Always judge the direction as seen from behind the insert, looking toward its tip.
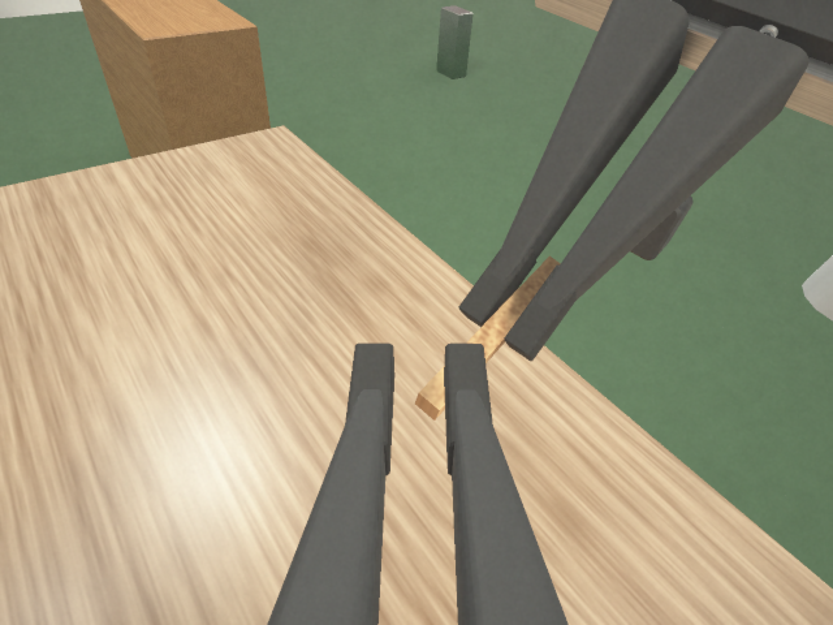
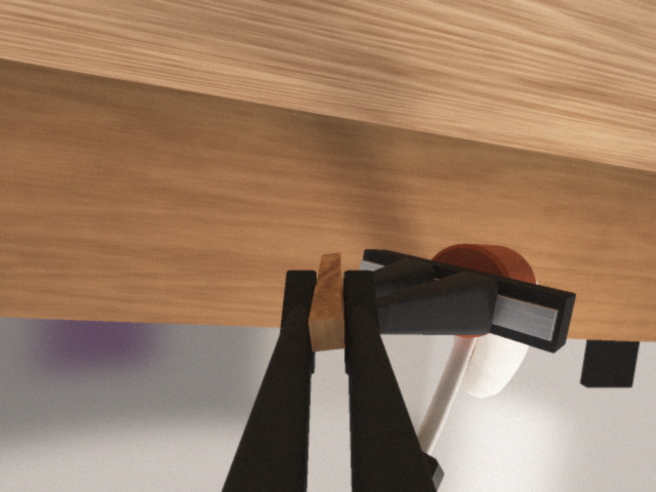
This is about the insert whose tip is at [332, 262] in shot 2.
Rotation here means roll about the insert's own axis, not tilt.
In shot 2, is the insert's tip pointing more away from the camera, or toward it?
away
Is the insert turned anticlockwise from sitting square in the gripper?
yes
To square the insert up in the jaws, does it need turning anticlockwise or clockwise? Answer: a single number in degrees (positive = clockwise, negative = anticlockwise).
7
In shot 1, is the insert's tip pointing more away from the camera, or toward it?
toward
